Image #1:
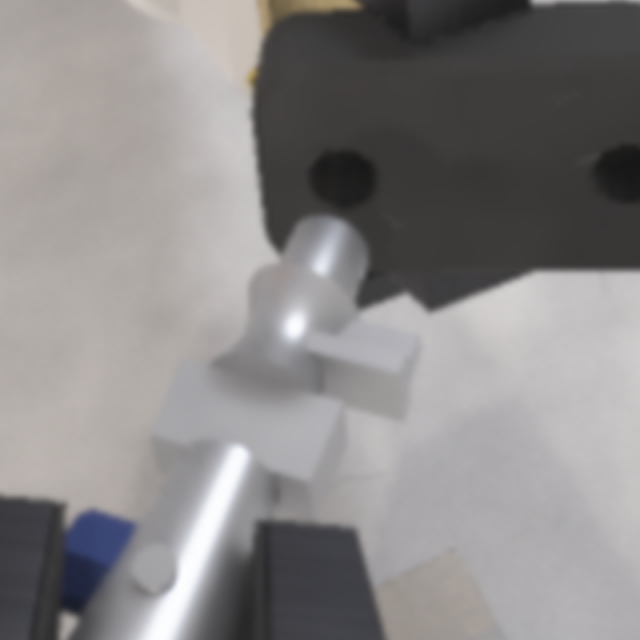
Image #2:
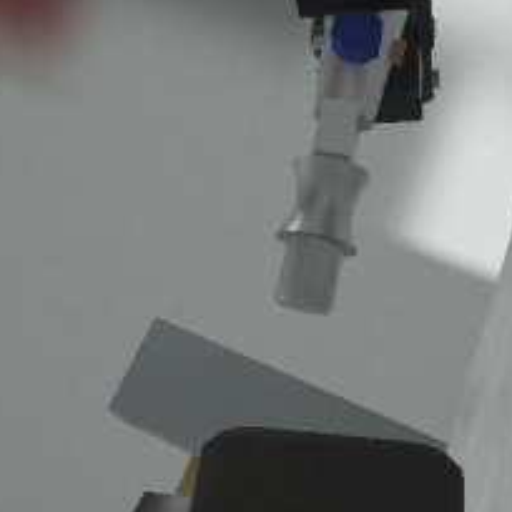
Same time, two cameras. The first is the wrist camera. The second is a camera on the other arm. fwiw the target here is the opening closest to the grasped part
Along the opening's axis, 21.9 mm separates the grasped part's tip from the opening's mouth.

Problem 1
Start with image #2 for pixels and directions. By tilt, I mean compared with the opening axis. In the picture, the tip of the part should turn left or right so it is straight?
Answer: right
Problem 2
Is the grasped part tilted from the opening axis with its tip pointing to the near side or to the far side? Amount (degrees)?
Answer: 17° to the far side
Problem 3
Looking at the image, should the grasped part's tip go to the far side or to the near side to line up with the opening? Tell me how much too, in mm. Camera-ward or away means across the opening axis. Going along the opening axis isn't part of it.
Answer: 0 mm
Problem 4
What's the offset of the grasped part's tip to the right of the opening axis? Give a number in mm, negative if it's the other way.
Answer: -7
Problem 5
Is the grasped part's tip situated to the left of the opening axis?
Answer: yes
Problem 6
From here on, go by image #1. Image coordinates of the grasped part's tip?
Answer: (331, 244)
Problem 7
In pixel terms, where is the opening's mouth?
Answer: (342, 180)
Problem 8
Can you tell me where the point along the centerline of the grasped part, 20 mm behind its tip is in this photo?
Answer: (273, 377)
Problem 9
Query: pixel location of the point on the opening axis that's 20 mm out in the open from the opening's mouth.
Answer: (339, 280)
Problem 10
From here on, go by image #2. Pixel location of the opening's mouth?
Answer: (335, 460)
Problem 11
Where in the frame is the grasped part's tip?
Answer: (302, 307)
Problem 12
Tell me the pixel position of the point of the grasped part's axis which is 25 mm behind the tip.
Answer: (334, 159)
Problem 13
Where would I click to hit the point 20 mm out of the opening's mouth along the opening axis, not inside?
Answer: (346, 324)
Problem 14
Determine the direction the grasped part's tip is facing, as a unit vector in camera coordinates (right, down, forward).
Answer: [-0.20, 0.88, -0.43]
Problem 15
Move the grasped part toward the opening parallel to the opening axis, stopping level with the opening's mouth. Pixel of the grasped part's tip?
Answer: (284, 454)
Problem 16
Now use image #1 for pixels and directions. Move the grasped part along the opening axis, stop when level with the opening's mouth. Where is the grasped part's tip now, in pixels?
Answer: (336, 137)
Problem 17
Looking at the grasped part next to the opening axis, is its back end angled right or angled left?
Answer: left
